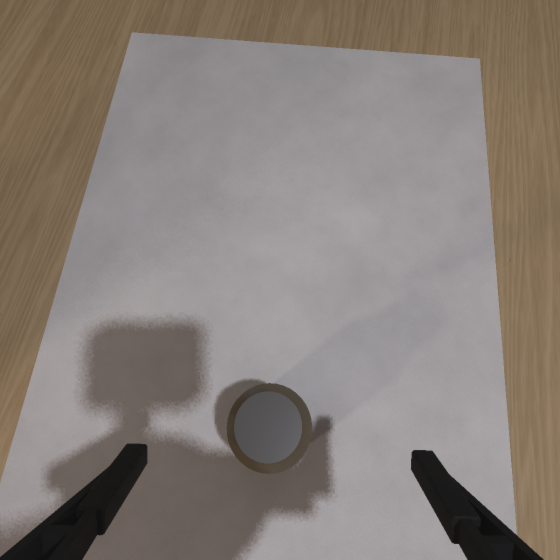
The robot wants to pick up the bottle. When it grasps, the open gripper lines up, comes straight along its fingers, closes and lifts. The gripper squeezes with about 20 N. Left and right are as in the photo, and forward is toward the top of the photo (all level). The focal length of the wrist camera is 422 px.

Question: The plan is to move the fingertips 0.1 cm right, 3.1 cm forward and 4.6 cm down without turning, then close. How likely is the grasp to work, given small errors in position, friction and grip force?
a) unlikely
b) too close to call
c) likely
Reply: a

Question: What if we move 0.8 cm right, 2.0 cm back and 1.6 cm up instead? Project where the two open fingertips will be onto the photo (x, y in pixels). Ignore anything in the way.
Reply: (152, 534) and (464, 542)

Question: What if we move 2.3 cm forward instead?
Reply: (154, 384) and (404, 390)

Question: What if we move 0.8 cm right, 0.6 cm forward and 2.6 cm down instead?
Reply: (188, 435) and (410, 440)

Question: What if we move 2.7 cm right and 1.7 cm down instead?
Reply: (234, 451) and (471, 457)

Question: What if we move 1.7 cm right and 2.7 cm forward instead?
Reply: (204, 372) and (451, 377)
